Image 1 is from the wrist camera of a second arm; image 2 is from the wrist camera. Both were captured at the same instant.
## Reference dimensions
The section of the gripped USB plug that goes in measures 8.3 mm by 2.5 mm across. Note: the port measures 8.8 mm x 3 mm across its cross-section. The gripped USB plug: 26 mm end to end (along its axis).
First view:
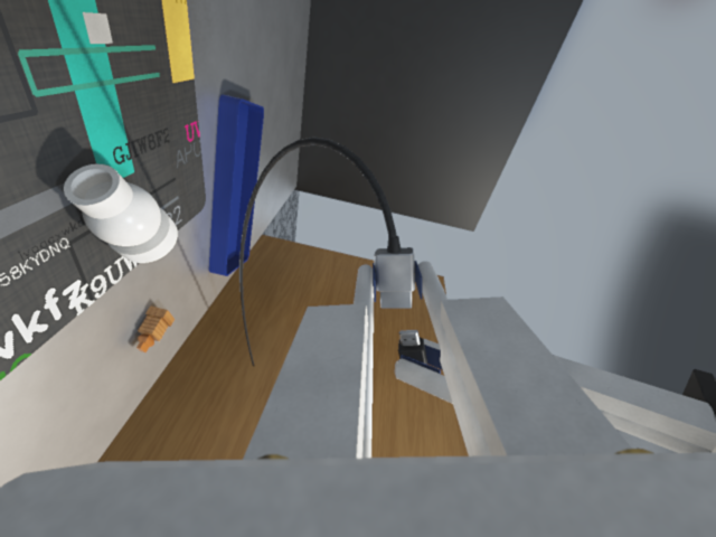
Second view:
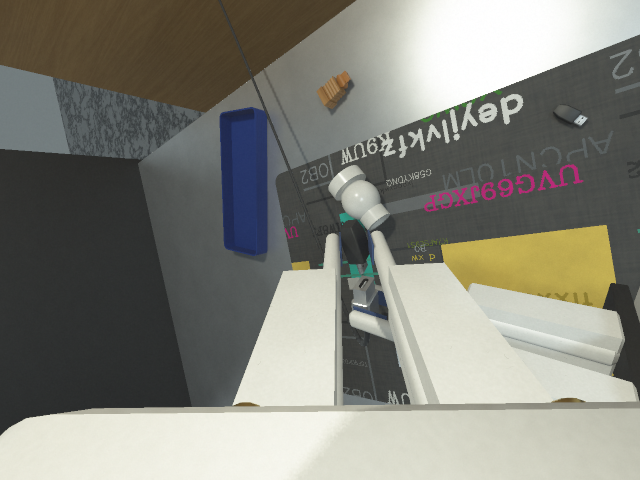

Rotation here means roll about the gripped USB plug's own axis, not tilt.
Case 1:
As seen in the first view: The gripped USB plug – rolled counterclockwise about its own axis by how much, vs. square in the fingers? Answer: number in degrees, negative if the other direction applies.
24
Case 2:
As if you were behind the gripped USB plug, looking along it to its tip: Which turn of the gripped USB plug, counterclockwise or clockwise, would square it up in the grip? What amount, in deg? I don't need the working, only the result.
24° counterclockwise
